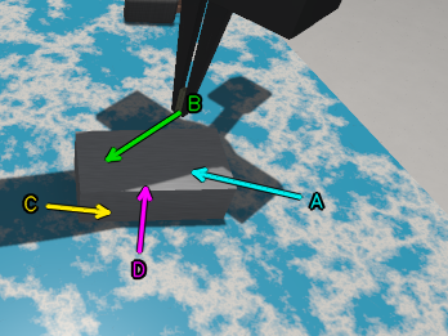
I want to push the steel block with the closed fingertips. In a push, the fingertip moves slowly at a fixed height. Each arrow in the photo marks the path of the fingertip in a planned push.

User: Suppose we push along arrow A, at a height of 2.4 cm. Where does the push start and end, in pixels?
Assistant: From (300, 197) to (194, 172)

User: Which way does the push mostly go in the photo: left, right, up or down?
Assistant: left

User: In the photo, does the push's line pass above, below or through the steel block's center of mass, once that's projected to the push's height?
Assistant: Through it

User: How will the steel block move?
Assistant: It slides along with almost no turn.
